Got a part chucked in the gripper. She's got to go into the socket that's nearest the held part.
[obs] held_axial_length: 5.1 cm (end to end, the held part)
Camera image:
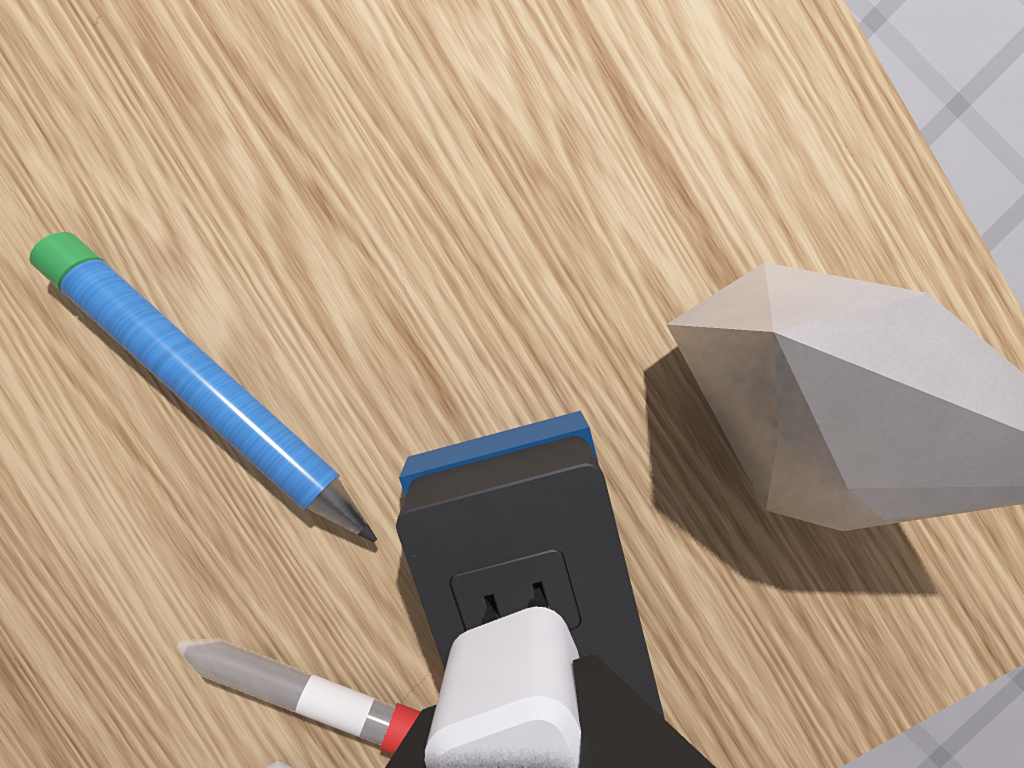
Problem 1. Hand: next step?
Swing the part's tail end 4 degrees right and 6 degrees away from the camera, pivoting on its tip. Twist it 8 degrees clockwise, as seen from its tail end. Move the part 2 mm away from the camera. Then slide it straight in.
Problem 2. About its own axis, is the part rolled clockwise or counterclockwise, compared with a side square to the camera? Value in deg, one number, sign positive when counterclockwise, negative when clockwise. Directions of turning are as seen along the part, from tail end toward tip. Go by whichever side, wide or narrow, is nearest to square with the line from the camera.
26
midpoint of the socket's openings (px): (516, 602)
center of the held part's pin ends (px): (517, 608)
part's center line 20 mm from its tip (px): (514, 657)
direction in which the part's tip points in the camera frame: [0.04, -0.13, 0.99]
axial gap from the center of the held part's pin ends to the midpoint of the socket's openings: 6 mm
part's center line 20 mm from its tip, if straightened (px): (521, 665)
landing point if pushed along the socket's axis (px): (516, 595)
